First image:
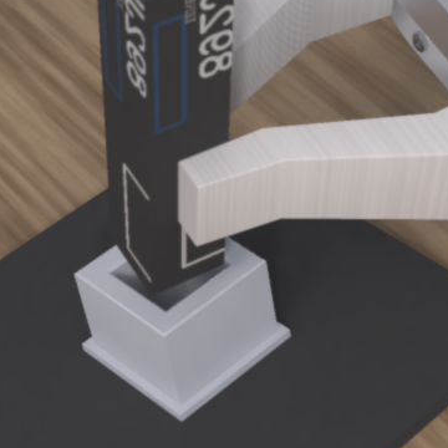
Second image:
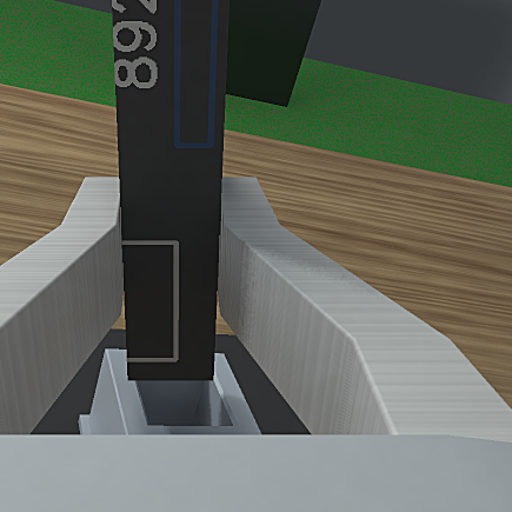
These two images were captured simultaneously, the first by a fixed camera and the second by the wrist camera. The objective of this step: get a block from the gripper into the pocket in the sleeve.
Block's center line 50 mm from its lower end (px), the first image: (166, 96)
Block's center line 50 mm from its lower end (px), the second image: (170, 139)
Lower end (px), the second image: (170, 353)
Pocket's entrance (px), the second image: (182, 392)
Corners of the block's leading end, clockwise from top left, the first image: (111, 238), (183, 208), (224, 264), (151, 297)

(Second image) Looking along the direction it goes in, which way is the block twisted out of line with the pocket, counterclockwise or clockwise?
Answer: It's twisted 13° clockwise out of line.

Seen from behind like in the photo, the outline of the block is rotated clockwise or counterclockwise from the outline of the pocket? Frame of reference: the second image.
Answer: clockwise
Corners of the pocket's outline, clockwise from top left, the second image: (133, 363), (209, 366), (234, 423), (150, 423)
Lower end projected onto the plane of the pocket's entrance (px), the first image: (174, 280)
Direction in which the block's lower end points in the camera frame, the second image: [0.00, 0.87, 0.50]
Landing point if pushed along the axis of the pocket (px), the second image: (161, 385)

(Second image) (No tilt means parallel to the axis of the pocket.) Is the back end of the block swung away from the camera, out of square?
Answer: No

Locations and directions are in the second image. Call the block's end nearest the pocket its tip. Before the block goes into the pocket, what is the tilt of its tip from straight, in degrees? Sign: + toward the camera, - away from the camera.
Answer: -6°
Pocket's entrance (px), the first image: (169, 266)
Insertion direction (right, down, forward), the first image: [0.03, 0.69, 0.73]
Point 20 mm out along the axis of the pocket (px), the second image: (204, 320)
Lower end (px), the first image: (167, 251)
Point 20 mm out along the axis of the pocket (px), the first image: (154, 199)
